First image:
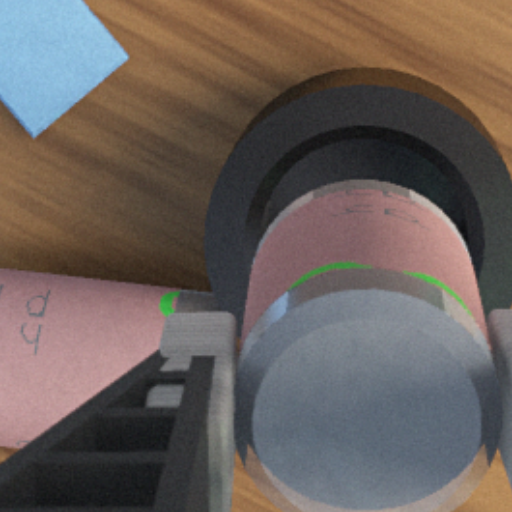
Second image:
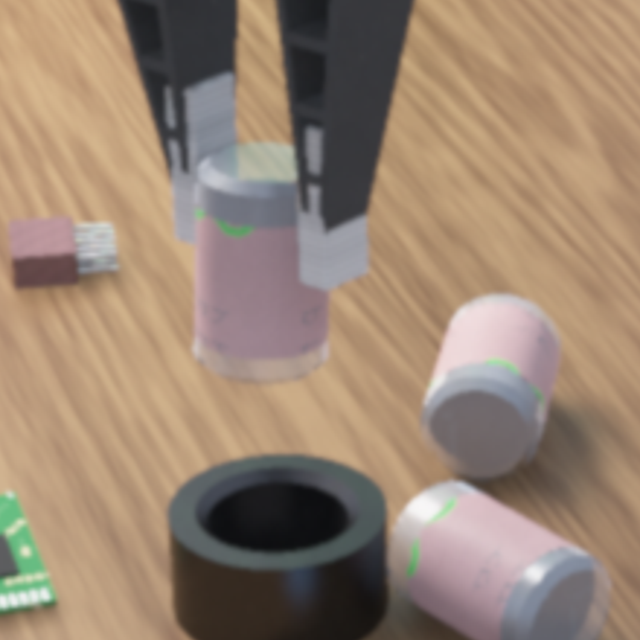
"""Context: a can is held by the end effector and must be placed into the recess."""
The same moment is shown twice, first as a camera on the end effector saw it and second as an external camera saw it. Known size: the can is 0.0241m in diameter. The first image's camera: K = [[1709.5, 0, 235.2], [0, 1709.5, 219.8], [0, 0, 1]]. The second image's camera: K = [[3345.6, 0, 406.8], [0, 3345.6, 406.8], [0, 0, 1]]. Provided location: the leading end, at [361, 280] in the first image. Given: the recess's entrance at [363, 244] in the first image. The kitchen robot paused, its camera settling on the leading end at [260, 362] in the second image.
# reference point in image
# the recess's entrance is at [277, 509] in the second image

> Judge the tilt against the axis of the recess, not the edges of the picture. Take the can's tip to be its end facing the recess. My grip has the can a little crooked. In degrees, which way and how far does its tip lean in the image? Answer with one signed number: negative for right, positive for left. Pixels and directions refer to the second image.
3.4°
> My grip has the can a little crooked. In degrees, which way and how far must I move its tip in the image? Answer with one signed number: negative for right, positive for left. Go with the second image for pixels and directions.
-3.4°
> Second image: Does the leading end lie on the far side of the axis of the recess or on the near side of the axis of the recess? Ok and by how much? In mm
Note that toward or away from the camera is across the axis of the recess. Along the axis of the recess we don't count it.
near side, 2 mm
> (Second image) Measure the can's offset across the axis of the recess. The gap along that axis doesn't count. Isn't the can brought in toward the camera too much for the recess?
Yes
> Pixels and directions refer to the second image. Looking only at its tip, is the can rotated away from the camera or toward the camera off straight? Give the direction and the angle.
Toward the camera, 5.2°
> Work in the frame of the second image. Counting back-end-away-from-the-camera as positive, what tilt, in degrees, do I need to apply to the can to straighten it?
-5.2 degrees
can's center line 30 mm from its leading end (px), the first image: [365, 387]
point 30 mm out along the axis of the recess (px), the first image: [360, 300]
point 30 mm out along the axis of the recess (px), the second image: [272, 369]
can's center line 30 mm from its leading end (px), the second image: [264, 207]
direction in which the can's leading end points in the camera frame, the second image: [-0.04, 0.91, 0.41]
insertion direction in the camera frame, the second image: [0.01, 0.87, 0.50]
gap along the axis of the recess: 33 mm
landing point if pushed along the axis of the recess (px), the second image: [266, 515]
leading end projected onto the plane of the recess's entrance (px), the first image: [364, 222]
